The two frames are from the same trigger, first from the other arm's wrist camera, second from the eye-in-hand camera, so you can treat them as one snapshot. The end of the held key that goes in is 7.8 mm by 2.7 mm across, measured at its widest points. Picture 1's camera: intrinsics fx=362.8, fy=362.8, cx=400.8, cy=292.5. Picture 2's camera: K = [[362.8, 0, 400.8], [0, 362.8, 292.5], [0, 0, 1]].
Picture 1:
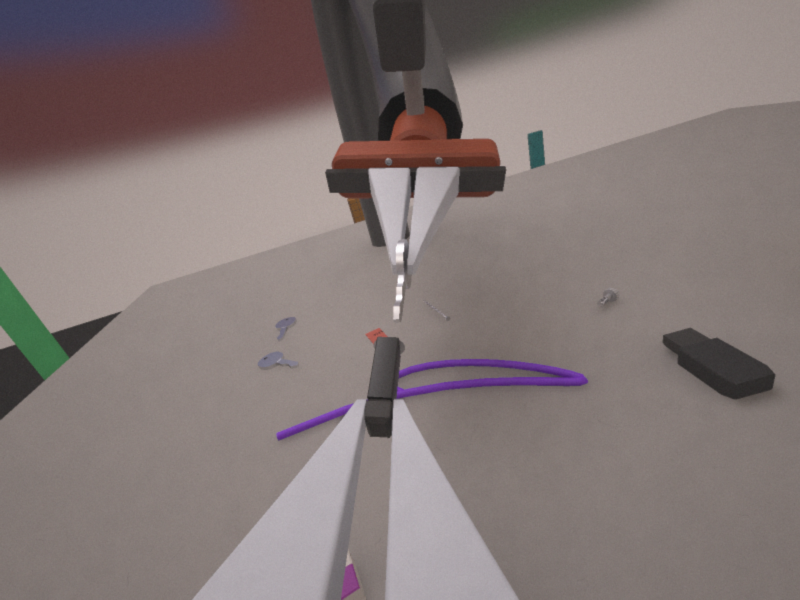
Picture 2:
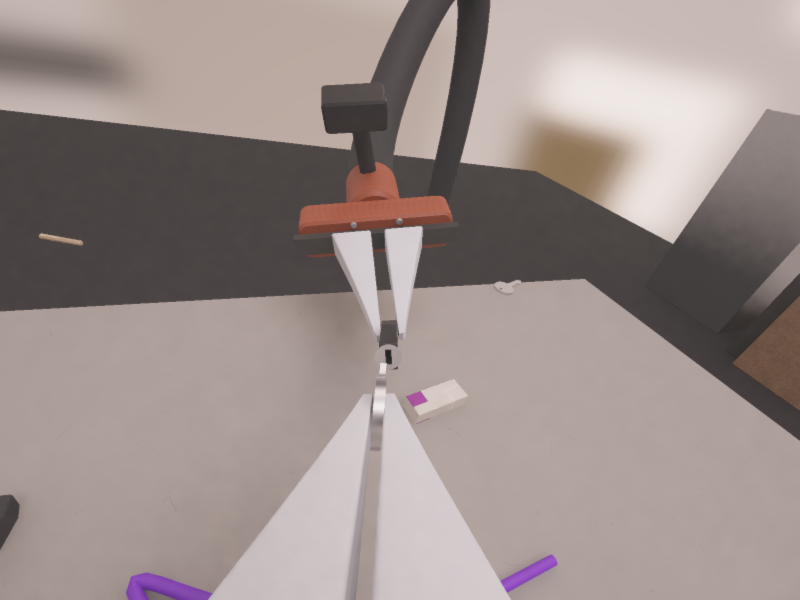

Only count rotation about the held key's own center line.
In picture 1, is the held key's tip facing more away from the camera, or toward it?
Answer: Toward
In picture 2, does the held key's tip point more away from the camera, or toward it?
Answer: Away
